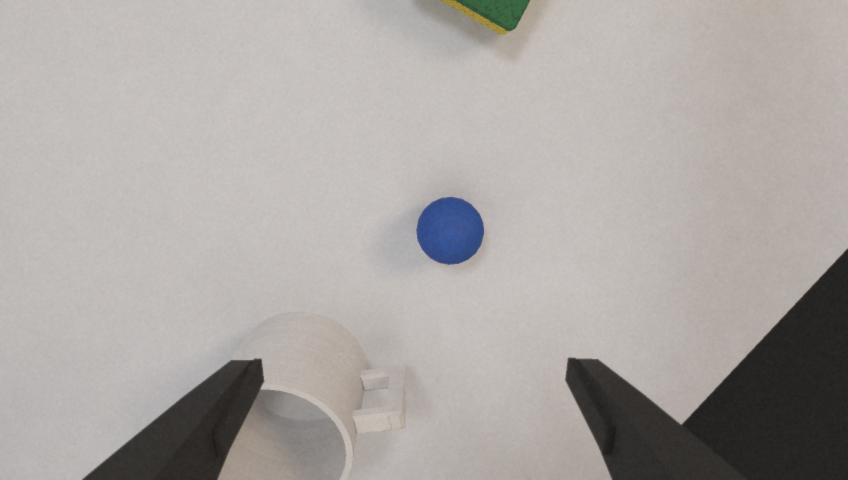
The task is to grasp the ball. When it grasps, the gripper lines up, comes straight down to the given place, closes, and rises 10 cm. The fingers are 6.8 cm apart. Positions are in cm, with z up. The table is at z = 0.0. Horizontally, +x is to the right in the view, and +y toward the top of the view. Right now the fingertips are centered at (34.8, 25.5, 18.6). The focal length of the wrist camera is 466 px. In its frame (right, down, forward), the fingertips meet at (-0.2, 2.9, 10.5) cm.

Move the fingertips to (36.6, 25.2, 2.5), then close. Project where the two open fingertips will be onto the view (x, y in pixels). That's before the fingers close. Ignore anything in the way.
(385, 203) and (507, 203)

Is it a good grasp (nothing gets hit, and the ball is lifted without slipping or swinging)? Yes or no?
No

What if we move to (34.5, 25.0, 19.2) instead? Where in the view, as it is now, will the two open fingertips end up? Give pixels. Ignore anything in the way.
(243, 404) and (557, 403)

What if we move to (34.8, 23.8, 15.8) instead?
(300, 364) and (530, 363)
